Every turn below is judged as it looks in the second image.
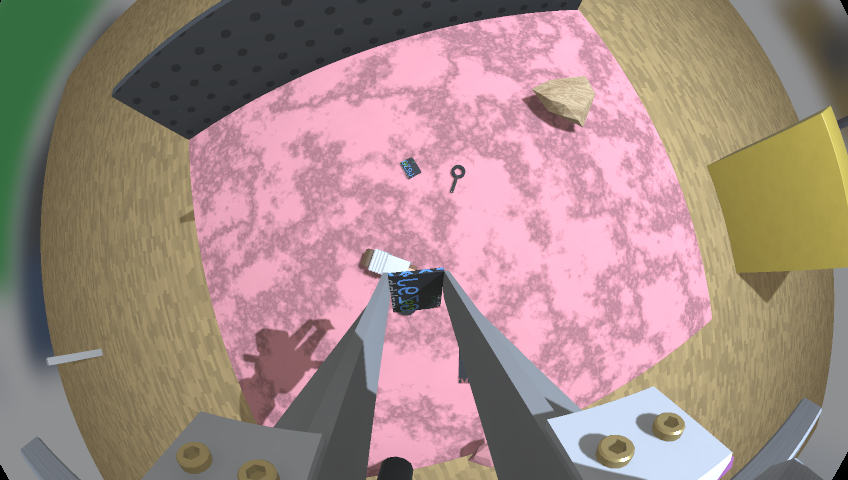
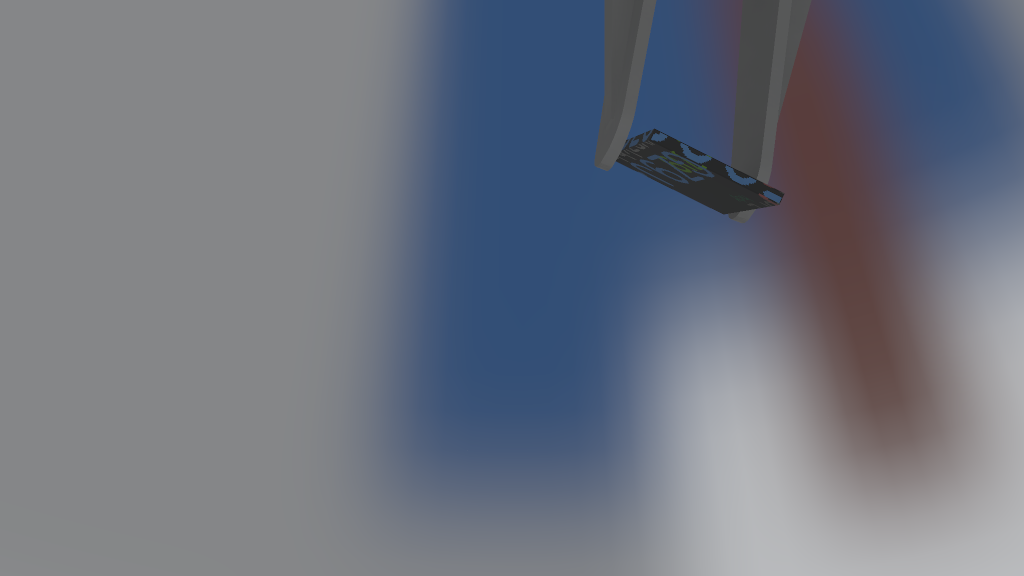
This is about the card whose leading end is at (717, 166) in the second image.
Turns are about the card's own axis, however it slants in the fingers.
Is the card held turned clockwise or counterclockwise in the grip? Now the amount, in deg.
5.0 degrees clockwise
